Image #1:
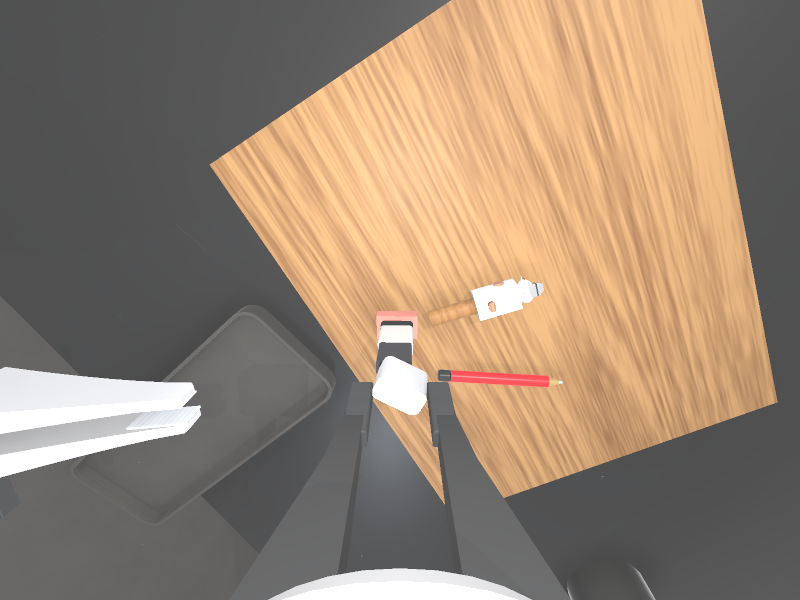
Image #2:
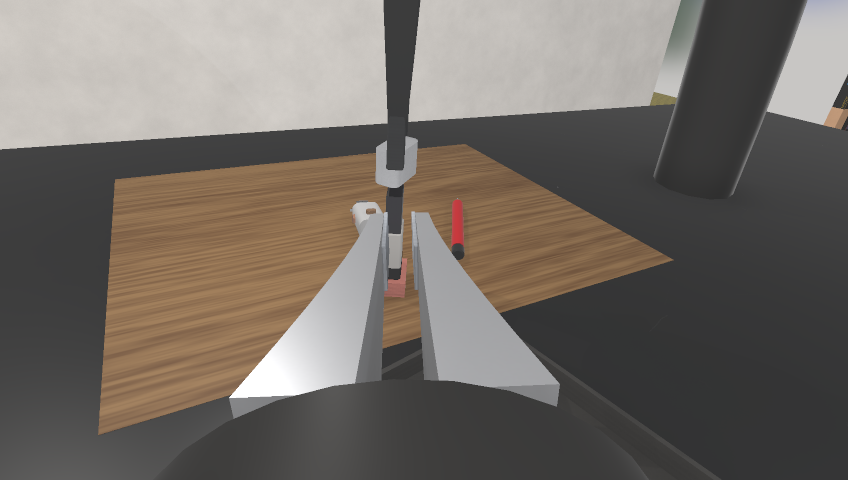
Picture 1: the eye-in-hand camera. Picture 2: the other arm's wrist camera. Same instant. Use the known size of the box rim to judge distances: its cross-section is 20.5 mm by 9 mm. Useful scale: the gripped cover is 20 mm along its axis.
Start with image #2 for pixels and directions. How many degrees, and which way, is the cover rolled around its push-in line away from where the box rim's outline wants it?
25.8° clockwise.
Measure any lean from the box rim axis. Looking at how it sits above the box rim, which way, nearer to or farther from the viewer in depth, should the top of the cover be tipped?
Away from the viewer
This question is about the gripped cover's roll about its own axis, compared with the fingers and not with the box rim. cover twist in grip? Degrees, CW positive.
+25.8°
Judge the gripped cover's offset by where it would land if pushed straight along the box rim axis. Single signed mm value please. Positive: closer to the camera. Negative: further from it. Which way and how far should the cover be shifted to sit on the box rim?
5.3
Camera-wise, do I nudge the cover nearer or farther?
nearer
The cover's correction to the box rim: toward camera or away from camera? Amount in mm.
Toward camera, 5.3 mm.
